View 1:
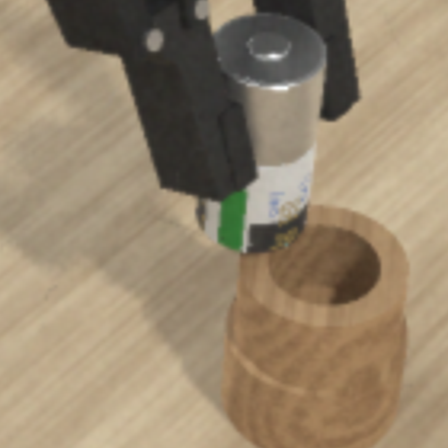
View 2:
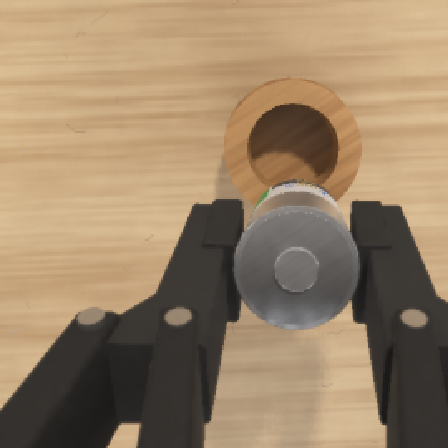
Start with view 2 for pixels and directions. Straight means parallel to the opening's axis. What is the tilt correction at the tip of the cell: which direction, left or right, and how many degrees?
Left, 2°

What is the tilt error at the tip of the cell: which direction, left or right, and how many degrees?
Right, 2°

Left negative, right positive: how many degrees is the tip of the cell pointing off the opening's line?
2°

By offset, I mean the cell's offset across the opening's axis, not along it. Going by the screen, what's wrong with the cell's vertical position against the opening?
It's low

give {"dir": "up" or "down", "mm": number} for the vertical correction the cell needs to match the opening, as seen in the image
{"dir": "up", "mm": 21}

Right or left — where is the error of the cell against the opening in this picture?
Right
